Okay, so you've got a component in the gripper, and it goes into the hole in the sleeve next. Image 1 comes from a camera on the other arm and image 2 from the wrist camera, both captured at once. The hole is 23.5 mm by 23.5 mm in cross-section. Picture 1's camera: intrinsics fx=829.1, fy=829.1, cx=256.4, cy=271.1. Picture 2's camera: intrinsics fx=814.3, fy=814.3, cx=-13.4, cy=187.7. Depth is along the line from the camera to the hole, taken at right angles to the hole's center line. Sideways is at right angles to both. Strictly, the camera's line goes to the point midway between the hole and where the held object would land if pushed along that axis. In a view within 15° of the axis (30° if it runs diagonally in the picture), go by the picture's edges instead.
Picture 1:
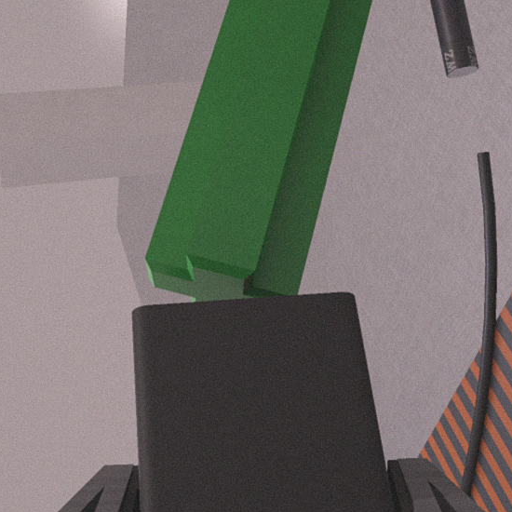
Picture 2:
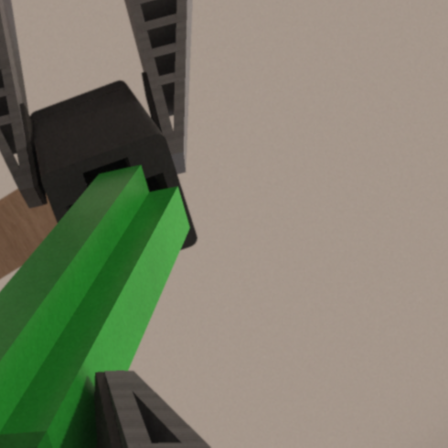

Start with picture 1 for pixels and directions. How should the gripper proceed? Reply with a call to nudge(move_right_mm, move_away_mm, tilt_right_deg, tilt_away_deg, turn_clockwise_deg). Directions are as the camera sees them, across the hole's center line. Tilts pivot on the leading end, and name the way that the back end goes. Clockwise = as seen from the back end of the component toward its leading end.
nudge(2.4, 1.2, -21, 7, -1)
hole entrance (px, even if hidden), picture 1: [239, 343]
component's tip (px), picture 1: [218, 296]
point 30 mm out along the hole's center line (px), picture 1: [221, 171]
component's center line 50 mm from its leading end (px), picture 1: [297, 22]
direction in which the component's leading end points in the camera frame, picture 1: [-0.25, 0.91, -0.34]
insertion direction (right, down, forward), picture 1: [0.11, 0.88, -0.46]
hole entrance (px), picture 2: [120, 210]
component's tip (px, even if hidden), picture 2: [135, 215]
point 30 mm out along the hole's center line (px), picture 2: [144, 267]
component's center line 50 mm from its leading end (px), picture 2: [71, 316]
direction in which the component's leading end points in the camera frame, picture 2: [0.37, -0.31, 0.87]
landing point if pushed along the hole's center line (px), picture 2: [129, 203]
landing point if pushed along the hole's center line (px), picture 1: [222, 341]

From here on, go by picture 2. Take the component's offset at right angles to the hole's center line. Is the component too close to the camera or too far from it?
Too close

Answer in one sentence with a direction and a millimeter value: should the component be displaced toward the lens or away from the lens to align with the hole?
It should be displaced 1 mm away from the lens.
